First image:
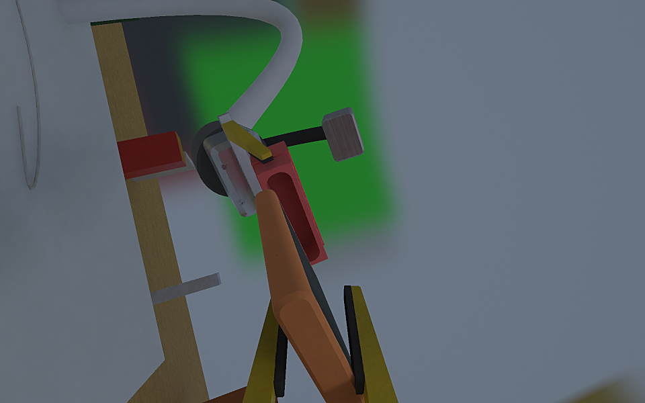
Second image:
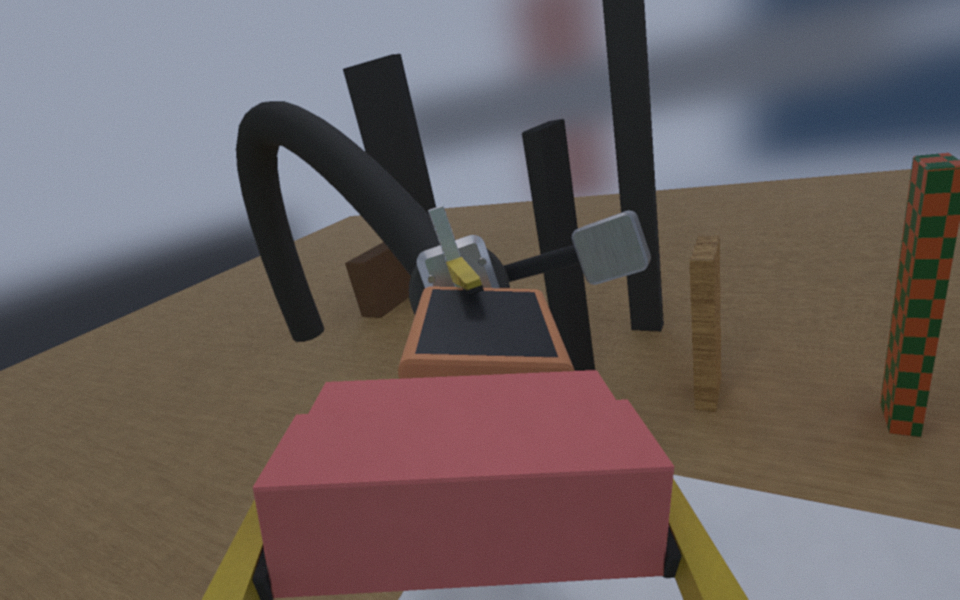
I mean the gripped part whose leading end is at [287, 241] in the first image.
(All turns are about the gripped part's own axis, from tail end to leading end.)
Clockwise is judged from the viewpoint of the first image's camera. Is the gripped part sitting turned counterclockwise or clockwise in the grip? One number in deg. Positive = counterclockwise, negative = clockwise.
21
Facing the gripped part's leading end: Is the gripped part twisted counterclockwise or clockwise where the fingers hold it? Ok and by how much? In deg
21° clockwise
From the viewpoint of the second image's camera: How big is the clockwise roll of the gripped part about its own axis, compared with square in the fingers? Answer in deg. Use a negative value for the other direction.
21
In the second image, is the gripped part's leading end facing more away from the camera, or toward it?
toward
